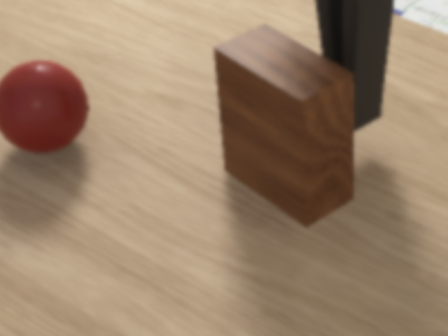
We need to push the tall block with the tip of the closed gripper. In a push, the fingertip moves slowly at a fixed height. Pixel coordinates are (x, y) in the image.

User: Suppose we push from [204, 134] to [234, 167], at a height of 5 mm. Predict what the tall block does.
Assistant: It slides, and turns counterclockwise by about 5° (seen from above).
